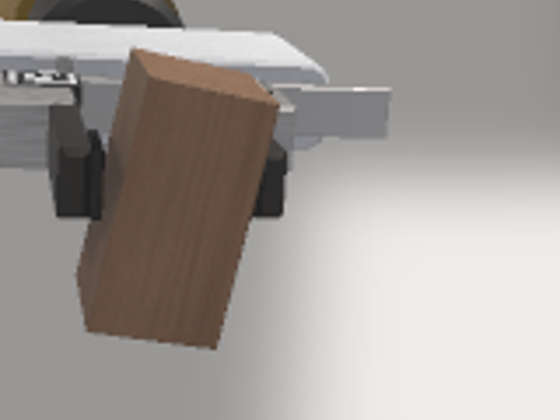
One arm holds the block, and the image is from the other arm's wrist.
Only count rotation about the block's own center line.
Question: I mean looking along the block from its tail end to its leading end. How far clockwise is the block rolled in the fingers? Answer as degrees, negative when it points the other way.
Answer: -11
